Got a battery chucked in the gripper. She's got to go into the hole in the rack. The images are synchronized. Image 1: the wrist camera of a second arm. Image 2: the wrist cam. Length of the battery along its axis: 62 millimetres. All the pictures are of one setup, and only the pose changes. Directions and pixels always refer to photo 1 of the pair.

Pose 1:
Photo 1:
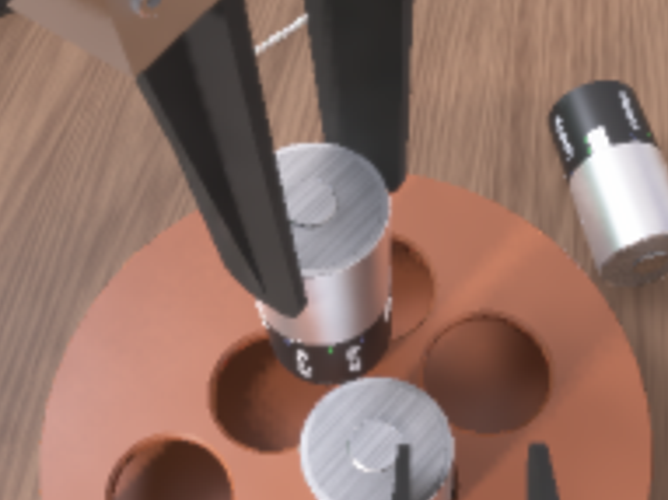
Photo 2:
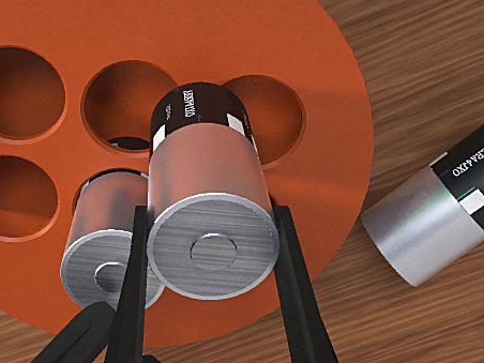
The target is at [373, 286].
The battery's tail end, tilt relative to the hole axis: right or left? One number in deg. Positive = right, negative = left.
+3
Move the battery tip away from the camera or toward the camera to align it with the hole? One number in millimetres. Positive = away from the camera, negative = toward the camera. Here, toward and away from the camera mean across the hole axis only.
+12
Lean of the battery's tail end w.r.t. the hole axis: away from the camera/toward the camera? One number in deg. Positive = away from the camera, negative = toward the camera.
-1
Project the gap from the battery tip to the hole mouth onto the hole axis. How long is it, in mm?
3 mm

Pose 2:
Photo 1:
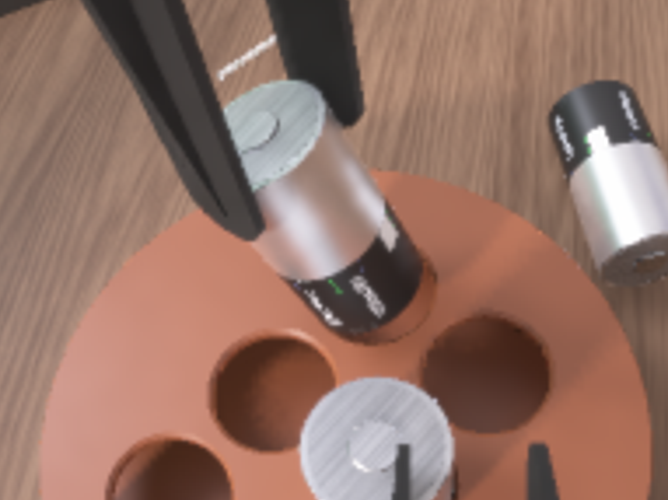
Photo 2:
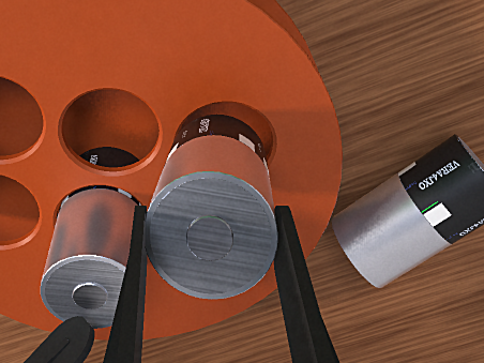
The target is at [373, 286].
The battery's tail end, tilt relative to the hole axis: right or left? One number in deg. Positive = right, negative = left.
-17
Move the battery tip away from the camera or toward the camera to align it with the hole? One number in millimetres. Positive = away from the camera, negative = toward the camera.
+3
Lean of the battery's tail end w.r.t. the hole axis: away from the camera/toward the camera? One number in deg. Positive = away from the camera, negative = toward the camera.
+9
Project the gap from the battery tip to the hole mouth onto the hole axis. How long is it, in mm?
8 mm

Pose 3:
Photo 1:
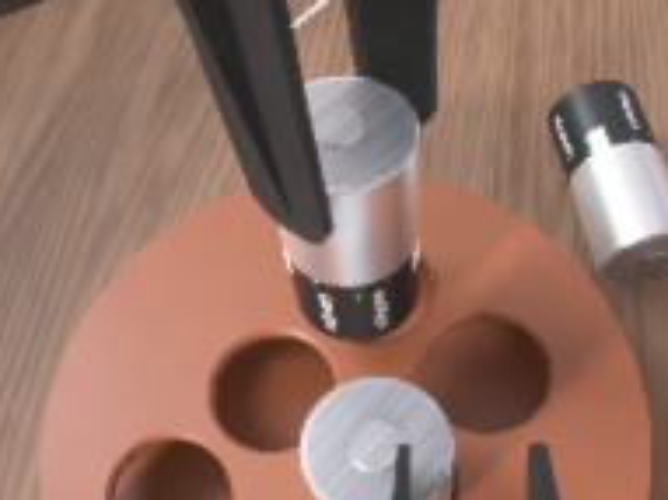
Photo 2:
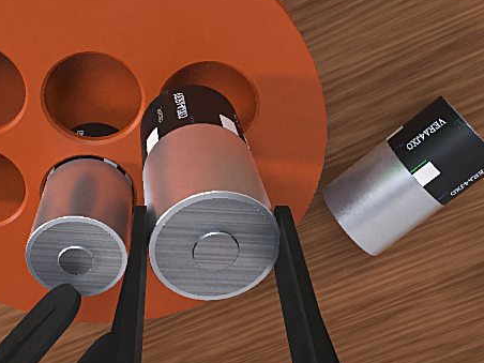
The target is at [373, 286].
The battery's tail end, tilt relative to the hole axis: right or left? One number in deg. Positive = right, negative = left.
+2
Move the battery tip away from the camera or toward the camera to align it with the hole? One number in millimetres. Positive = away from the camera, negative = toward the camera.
+6
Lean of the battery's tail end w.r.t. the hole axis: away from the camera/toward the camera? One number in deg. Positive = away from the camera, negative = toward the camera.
+3
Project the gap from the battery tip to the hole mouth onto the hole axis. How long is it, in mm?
12 mm
